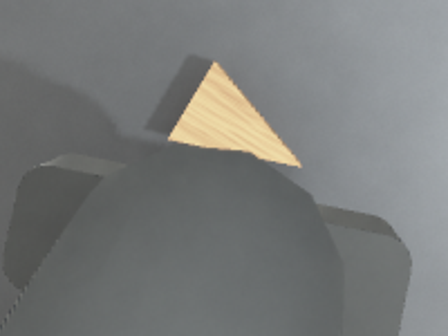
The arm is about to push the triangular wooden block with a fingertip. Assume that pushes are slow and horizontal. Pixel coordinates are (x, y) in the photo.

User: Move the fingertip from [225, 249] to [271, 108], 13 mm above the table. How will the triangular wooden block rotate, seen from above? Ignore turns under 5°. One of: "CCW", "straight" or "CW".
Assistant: CCW
